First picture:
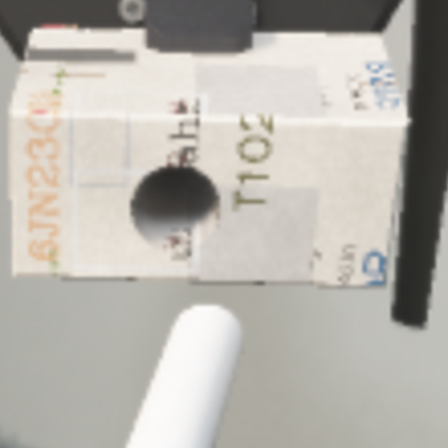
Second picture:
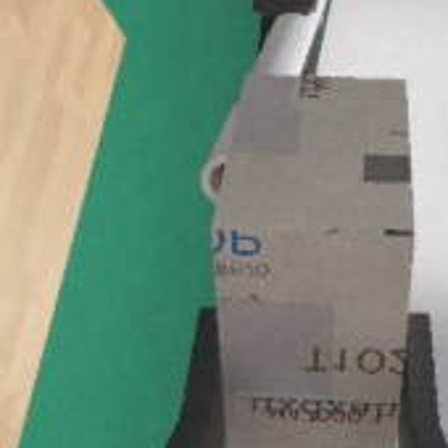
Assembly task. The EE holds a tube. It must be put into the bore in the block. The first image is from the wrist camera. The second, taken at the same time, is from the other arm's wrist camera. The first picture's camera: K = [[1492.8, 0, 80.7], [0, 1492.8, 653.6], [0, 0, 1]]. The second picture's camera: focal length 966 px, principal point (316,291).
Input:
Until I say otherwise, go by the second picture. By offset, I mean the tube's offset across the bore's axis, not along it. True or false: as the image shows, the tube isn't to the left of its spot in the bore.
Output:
False
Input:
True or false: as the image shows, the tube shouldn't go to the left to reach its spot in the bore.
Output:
True
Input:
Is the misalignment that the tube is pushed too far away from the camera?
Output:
No
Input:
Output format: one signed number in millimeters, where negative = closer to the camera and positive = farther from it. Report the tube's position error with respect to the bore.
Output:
-3
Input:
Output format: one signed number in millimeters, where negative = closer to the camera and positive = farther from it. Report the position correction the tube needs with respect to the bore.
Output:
3
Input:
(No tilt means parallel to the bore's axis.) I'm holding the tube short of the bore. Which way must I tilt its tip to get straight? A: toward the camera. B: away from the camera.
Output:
B
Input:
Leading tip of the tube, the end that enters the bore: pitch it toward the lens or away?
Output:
Away
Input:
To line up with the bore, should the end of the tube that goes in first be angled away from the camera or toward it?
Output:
away
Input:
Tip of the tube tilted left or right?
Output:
Left
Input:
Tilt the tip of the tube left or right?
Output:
Right
